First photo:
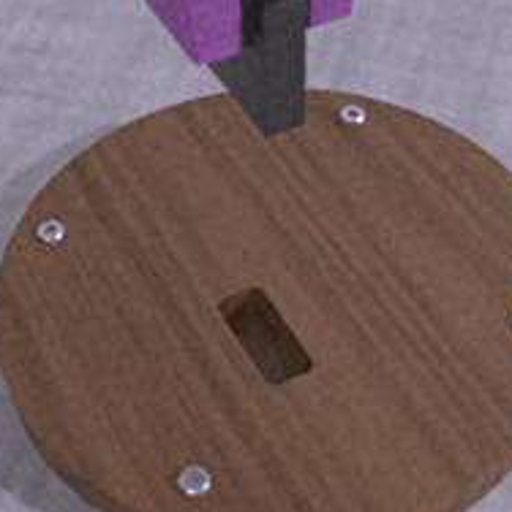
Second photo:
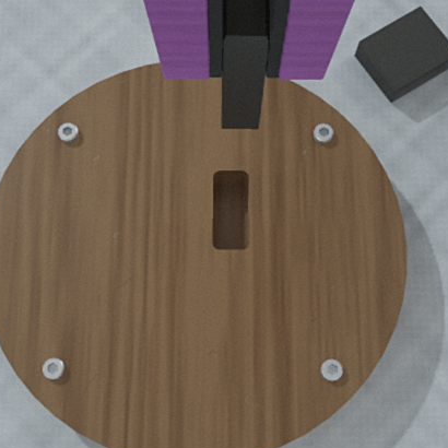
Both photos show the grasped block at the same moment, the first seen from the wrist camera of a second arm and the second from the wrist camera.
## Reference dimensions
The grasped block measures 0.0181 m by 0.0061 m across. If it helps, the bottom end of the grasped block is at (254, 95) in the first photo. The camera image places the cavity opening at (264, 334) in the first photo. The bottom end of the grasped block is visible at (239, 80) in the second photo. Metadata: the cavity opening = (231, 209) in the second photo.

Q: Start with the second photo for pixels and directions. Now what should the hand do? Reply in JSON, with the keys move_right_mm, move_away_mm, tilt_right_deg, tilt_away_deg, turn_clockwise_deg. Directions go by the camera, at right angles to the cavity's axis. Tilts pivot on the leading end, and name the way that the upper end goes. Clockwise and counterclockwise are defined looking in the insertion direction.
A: {"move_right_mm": -0.3, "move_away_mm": 0.4, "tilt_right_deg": 0, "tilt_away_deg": 0, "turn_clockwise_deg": 0}
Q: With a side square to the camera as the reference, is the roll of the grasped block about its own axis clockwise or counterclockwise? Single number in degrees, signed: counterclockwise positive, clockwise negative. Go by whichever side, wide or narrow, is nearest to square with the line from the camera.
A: 3
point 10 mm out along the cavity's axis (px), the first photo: (263, 298)
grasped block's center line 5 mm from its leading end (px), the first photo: (253, 68)
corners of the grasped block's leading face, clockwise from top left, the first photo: (209, 67), (242, 55), (302, 126), (266, 139)
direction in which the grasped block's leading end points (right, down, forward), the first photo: [-0.05, 0.56, 0.83]
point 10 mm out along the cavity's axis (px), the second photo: (231, 192)
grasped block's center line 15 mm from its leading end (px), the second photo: (243, 16)
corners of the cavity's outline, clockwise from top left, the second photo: (213, 170), (249, 170), (249, 249), (212, 249)
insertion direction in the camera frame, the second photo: [0.00, 0.21, 0.98]
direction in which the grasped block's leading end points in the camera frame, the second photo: [0.00, 0.21, 0.98]
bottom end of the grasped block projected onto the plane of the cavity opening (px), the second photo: (232, 211)
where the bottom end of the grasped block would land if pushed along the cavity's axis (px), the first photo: (261, 333)
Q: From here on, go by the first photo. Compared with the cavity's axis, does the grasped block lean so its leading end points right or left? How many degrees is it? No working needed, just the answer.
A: 0°
